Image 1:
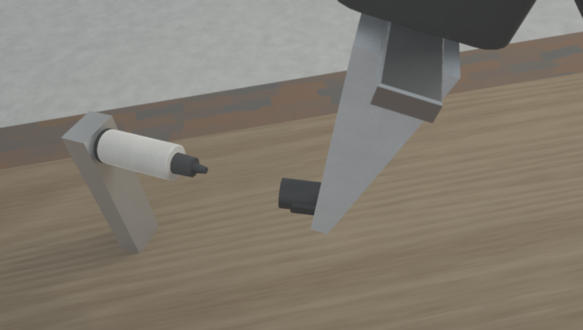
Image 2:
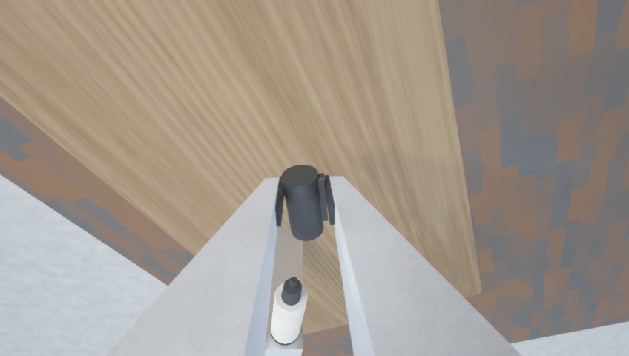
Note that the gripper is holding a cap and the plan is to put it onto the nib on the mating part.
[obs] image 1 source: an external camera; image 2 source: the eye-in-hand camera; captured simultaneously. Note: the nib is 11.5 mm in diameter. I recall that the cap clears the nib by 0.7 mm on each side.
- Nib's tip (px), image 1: [206, 170]
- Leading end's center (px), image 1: [280, 192]
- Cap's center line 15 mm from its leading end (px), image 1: [311, 196]
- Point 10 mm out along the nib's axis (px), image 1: [223, 174]
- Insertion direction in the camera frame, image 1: [-0.93, -0.22, 0.29]
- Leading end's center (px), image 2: [307, 229]
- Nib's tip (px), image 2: [293, 279]
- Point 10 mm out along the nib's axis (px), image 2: [295, 268]
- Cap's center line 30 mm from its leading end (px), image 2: [299, 175]
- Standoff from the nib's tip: 42.0 mm
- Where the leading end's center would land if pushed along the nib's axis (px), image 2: [298, 279]
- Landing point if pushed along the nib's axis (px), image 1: [204, 173]
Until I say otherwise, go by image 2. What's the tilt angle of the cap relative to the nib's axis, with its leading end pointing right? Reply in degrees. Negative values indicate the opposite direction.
13
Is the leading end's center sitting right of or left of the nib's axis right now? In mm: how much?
Right, 2.2 mm
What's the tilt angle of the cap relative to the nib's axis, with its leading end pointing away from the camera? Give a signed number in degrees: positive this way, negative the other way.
-3
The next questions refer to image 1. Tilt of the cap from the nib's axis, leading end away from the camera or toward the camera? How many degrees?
Toward, 12°
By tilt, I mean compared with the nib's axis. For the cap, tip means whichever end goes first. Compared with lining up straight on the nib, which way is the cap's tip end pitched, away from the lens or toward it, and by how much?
Toward the lens, 12°
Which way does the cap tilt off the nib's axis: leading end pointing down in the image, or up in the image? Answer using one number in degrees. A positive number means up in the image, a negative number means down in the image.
-7
